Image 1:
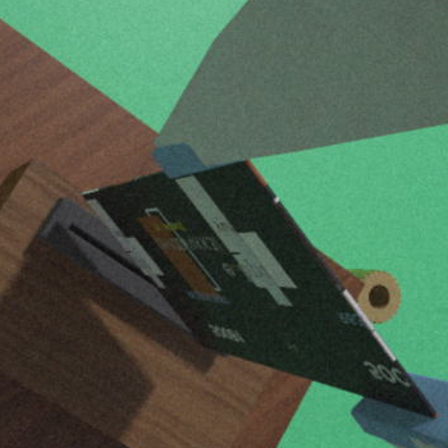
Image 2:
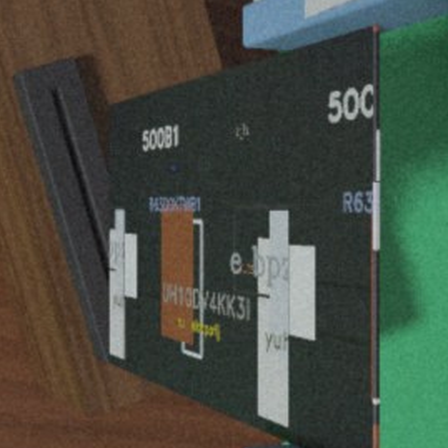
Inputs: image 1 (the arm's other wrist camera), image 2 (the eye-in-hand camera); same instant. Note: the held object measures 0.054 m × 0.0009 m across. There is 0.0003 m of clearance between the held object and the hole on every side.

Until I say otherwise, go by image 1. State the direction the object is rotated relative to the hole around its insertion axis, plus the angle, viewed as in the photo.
clockwise, 17°
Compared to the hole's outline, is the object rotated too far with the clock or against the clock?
with
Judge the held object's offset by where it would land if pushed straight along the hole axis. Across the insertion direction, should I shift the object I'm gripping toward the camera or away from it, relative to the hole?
I should shift it away from the camera.
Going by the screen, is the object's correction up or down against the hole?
The correction is down on the screen.
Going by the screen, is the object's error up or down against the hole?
The error is up on the screen.
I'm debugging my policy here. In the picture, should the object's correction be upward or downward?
Downward
